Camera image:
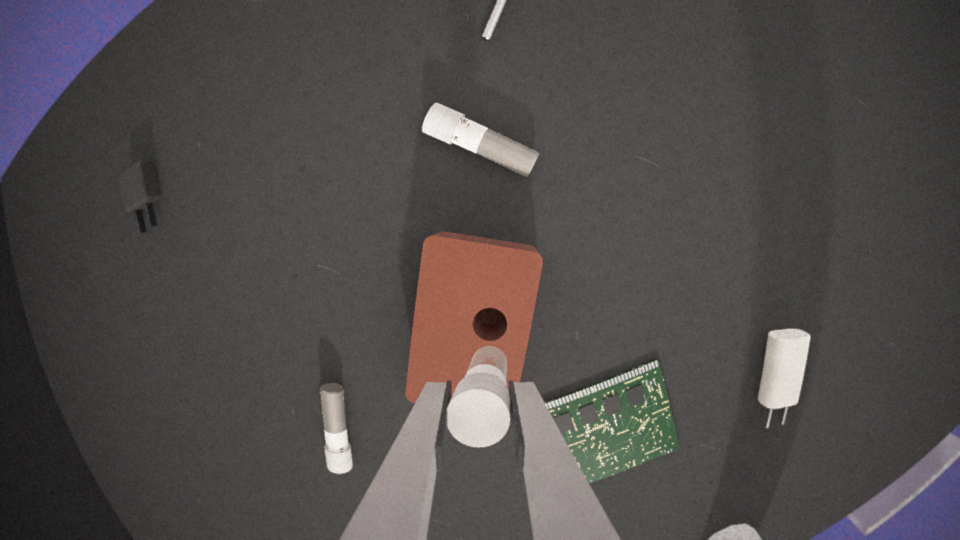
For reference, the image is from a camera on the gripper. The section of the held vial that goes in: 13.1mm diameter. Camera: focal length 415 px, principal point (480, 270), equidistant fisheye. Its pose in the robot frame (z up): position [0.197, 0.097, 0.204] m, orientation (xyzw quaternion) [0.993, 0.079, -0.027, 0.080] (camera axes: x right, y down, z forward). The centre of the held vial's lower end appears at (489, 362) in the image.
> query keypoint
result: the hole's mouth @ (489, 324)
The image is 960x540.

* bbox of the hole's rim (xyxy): [472, 307, 507, 340]
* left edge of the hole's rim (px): (472, 322)
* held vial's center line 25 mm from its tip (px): (485, 382)
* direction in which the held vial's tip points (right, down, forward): [0.07, -0.04, 1.00]
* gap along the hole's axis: 31 mm
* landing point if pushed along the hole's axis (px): (492, 336)
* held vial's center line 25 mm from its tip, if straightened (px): (485, 391)

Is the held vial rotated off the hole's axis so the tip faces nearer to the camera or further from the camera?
further

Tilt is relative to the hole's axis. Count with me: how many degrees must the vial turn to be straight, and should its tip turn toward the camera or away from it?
6.6 degrees, toward the camera.

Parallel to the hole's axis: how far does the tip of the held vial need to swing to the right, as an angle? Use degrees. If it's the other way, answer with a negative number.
-1.3

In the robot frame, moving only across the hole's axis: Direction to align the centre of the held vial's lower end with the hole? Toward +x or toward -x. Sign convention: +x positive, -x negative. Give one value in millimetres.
-2

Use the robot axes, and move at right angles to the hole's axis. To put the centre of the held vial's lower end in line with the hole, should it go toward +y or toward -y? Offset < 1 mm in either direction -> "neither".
+y

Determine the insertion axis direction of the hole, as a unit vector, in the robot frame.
[0.00, 0.00, -1.00]

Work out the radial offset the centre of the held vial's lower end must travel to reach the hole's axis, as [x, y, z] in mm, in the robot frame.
[-2.1, 5.3, 0.0]

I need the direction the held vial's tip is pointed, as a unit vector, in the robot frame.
[0.03, -0.11, -0.99]

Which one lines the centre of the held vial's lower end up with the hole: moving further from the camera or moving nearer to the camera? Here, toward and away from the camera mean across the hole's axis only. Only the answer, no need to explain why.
nearer

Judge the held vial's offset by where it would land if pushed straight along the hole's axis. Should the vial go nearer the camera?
Yes
